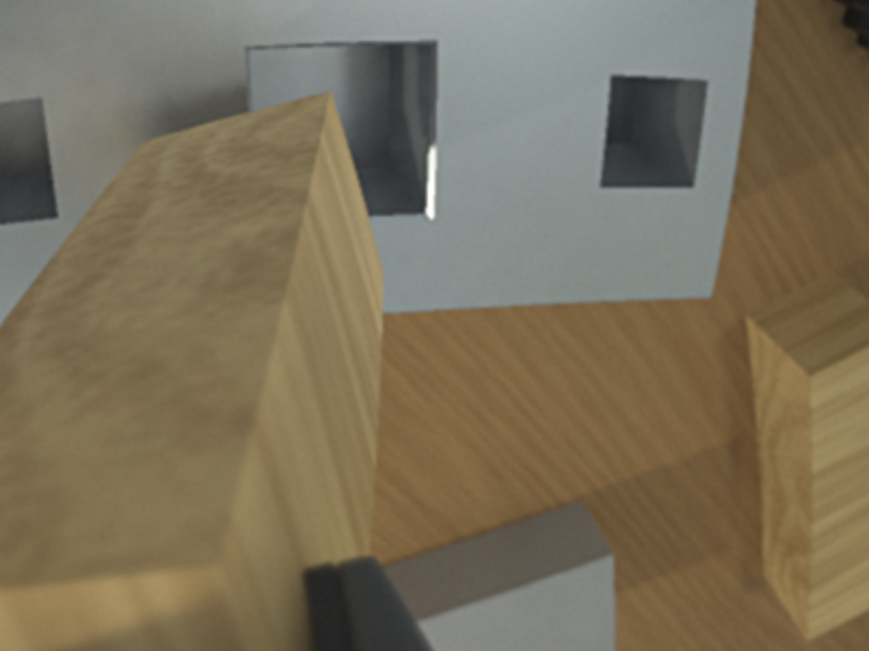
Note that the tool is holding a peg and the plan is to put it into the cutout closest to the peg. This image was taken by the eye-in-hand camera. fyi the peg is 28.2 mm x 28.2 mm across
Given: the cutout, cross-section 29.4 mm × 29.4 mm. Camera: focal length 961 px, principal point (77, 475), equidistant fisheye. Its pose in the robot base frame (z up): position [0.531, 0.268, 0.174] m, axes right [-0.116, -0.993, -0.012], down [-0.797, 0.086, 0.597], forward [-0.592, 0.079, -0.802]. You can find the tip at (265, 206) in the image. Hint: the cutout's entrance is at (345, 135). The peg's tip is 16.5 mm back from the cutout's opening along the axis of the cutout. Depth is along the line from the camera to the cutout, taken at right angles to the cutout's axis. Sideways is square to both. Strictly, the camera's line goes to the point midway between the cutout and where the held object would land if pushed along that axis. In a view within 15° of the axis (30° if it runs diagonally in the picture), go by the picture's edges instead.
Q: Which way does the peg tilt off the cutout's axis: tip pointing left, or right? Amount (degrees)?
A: Right, 13°

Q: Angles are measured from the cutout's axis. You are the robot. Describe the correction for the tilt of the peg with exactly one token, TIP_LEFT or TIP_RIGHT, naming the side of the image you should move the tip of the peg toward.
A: TIP_LEFT

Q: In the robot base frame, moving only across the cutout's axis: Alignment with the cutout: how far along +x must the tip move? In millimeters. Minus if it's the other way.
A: +5

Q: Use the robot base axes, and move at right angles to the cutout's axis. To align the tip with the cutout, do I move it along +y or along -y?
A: -y

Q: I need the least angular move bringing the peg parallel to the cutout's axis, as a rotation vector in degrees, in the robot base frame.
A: [16, -1, 0]

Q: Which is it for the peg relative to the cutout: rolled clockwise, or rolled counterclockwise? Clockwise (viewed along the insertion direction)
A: Counterclockwise

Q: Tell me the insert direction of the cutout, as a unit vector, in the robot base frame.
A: [0.00, 0.00, -1.00]

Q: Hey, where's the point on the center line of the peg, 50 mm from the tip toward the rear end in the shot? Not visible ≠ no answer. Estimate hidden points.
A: (206, 380)

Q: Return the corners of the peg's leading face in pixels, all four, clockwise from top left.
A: (142, 142), (330, 90), (383, 273), (205, 310)

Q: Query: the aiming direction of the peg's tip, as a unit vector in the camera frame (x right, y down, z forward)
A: [0.28, -0.58, 0.76]

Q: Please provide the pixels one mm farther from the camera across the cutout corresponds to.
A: 5.8

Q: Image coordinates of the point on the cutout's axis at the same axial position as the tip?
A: (371, 168)

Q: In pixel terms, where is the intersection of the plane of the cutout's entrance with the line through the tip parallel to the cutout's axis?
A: (248, 170)

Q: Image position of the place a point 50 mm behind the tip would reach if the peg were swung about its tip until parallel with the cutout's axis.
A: (342, 386)
